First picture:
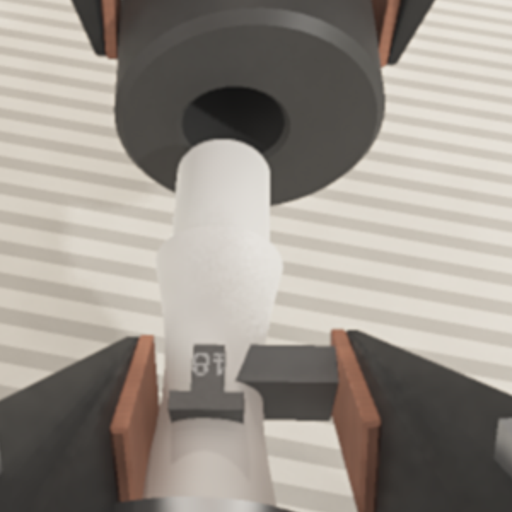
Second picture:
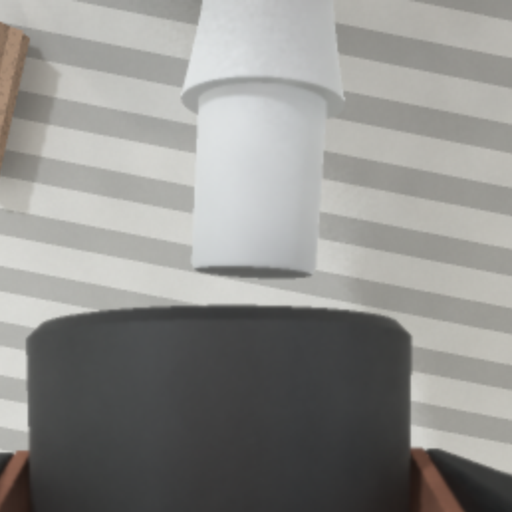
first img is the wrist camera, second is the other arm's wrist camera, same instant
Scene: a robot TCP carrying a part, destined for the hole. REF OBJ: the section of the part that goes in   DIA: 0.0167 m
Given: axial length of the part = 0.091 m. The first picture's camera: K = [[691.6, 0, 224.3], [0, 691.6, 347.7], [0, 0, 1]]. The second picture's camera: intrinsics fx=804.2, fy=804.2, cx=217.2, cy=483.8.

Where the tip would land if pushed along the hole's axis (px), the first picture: (223, 139)
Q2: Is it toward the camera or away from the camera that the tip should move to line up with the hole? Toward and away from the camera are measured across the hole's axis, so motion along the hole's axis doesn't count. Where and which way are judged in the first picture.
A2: Toward
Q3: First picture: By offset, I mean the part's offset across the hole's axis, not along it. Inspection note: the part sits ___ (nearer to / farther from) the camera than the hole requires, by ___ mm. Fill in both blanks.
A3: Farther from, 2.6 mm
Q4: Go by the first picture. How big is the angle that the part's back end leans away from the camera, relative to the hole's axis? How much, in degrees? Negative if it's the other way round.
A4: -5
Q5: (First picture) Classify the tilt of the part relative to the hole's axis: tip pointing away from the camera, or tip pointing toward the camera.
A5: Away
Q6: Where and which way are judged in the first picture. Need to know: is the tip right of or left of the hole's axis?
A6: Left
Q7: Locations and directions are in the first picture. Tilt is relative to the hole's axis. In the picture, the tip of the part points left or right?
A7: right
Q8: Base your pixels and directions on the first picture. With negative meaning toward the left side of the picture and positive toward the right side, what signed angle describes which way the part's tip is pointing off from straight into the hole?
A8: +3°
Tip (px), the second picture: (253, 272)
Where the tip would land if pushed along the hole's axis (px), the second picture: (253, 330)
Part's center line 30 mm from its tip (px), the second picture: (266, 33)
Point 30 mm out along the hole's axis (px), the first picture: (237, 268)
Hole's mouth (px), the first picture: (233, 129)
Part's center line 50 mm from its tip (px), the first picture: (210, 423)
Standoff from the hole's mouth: 7.8 mm
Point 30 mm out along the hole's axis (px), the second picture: (240, 94)
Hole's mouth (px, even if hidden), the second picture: (241, 328)
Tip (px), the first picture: (224, 172)
